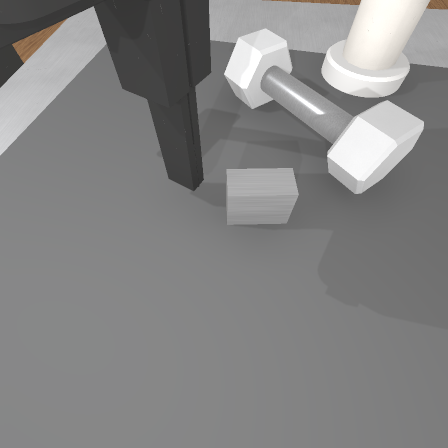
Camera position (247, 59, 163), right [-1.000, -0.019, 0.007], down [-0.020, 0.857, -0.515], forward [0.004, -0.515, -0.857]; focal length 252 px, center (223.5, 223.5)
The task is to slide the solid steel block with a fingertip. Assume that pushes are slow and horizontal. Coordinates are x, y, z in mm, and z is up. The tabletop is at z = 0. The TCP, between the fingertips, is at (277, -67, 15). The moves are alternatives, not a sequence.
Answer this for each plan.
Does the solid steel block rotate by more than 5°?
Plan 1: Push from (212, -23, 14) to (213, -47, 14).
Yes.
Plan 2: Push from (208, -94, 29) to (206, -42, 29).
Yes.
